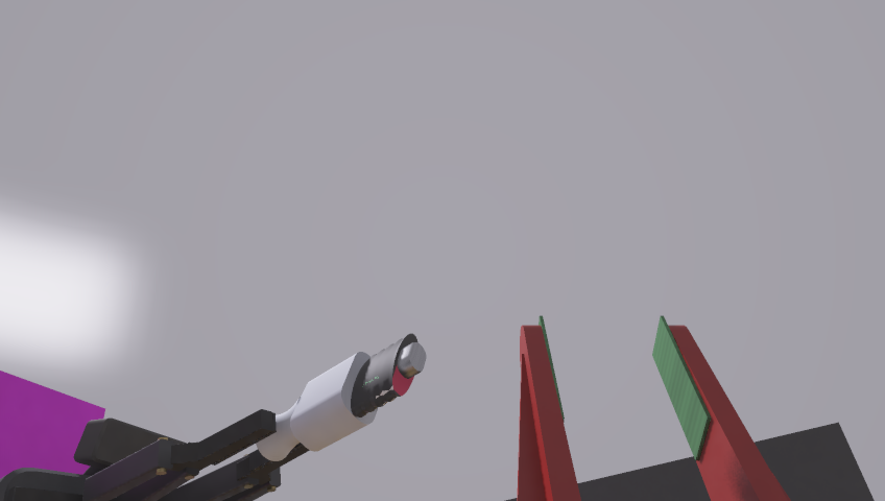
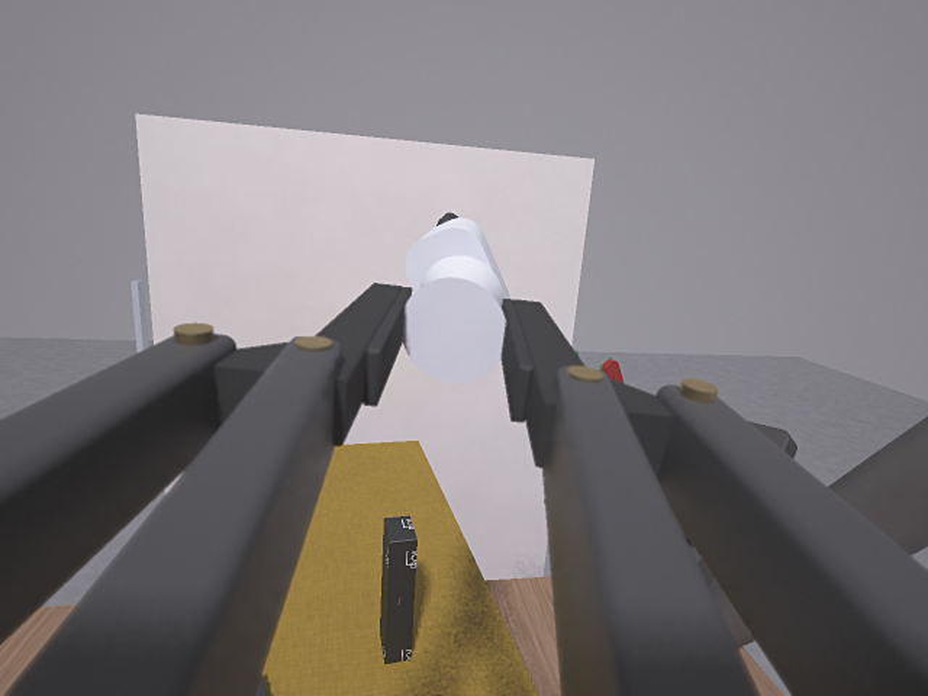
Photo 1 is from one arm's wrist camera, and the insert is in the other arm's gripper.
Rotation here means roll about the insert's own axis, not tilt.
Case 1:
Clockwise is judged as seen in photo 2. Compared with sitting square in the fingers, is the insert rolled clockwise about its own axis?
No
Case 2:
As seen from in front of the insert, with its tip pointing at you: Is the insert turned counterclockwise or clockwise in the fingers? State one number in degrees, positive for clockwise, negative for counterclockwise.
30
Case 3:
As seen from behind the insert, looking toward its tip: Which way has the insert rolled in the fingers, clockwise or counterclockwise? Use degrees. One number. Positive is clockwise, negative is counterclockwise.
-30
